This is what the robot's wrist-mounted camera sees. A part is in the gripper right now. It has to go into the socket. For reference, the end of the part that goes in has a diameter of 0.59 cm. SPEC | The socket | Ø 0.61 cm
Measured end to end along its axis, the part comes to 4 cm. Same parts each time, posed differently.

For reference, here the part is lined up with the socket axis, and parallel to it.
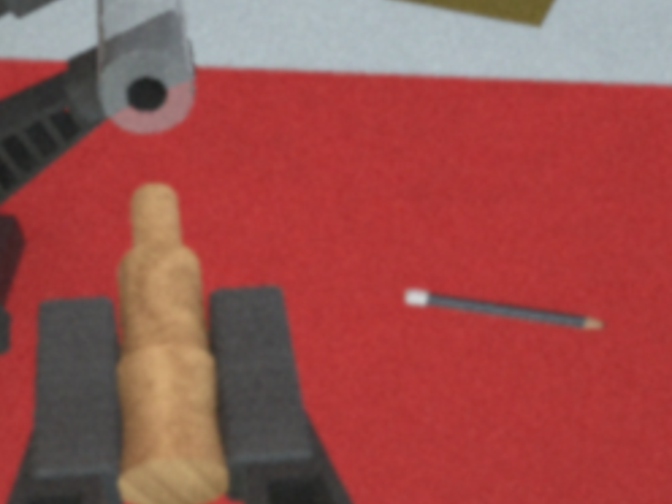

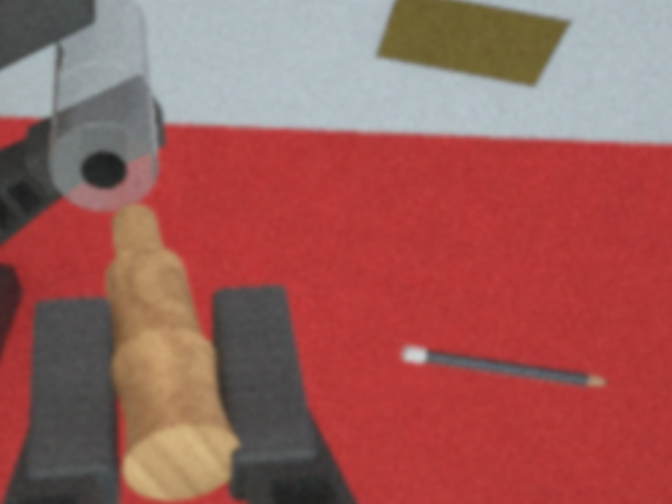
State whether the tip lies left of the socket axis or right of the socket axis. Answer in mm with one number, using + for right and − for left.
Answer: +3.6

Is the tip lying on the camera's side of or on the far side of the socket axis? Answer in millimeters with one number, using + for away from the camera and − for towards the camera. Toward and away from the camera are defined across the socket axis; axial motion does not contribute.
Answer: +5.8

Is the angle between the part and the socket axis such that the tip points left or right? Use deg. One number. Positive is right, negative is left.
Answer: -5

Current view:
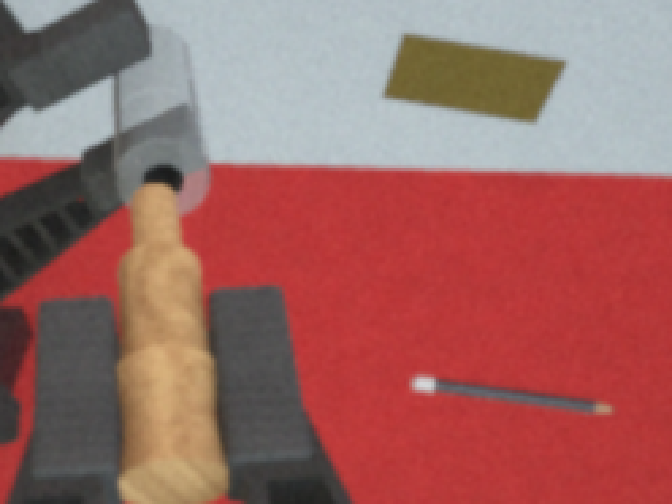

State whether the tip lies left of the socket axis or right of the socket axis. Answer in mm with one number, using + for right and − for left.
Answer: -1.4

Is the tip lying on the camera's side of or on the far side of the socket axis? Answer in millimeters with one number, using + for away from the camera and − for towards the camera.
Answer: -6.0

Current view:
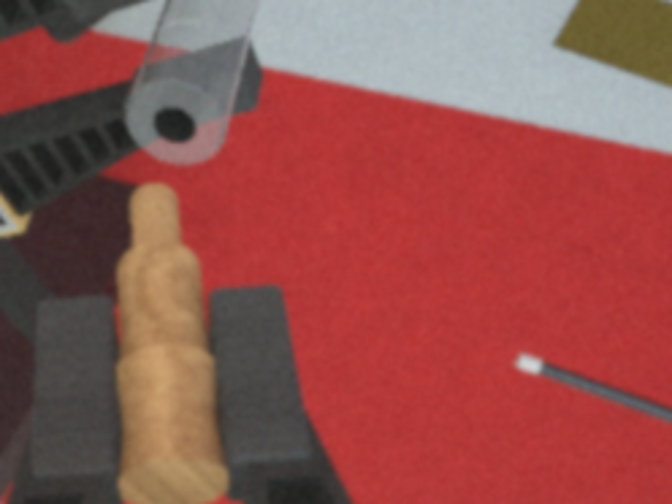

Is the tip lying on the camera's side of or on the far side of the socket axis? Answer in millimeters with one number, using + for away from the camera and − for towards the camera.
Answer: +1.3

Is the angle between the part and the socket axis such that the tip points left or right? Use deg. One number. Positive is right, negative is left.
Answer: -15

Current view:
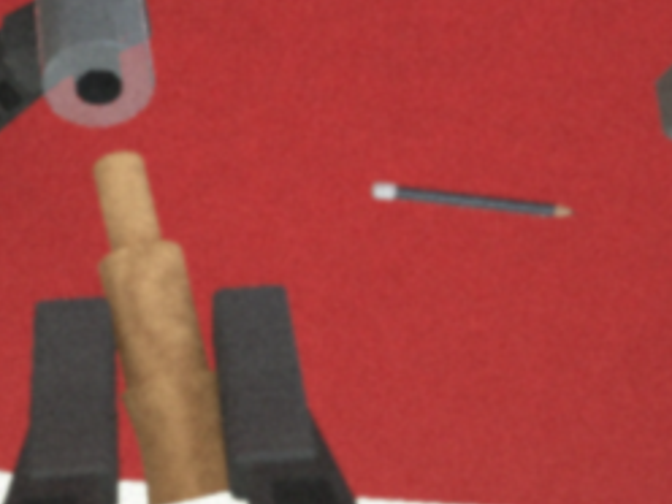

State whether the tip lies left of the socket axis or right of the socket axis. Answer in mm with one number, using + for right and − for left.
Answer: +1.1

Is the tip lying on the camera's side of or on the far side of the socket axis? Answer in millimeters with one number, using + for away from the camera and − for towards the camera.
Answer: +0.5

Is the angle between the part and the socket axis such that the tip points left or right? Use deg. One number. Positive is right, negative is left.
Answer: -6

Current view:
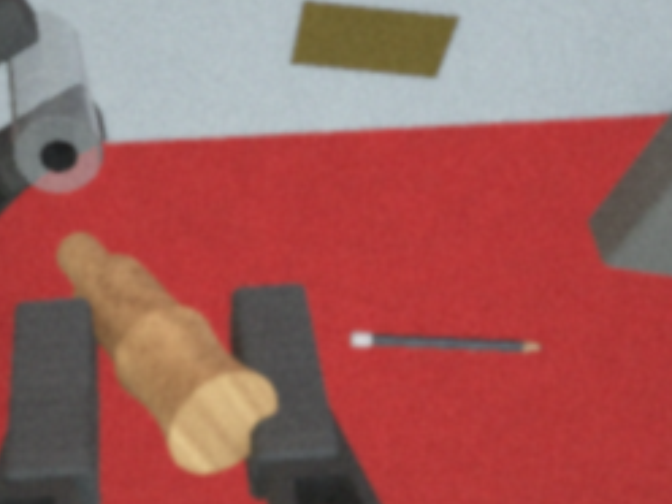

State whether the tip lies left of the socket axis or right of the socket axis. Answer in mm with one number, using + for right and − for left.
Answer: +0.7

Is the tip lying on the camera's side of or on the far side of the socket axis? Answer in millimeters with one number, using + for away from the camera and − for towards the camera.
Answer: -3.4

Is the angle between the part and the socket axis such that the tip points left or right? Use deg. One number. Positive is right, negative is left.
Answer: -16
